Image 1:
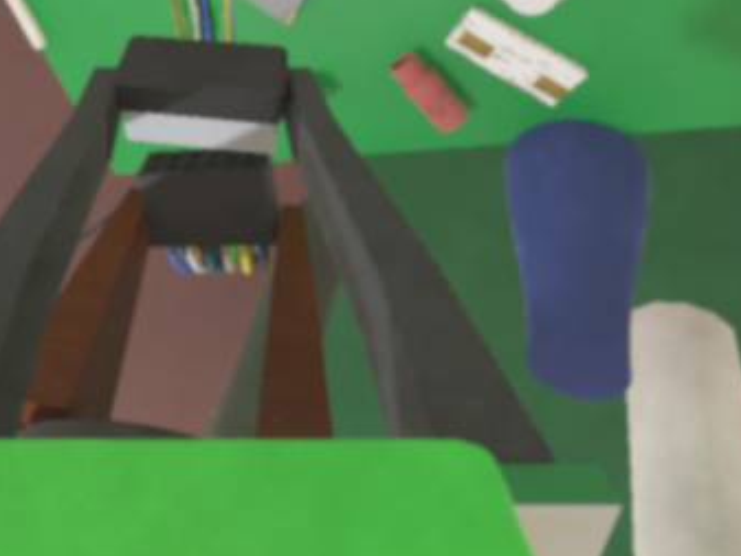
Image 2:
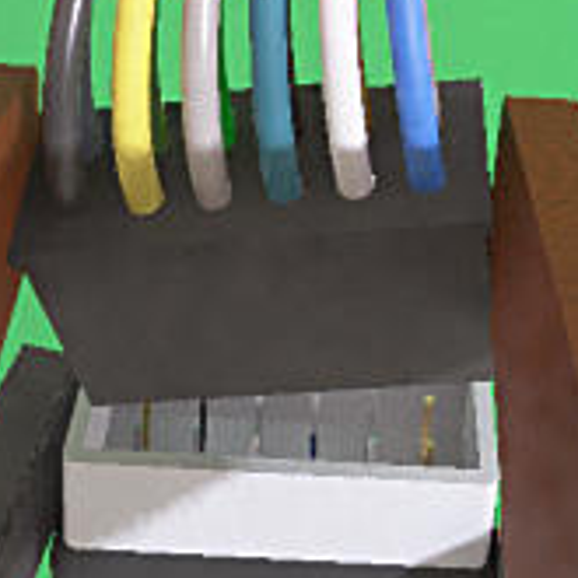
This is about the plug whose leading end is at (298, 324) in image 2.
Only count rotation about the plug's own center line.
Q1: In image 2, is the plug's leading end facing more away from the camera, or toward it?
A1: Away
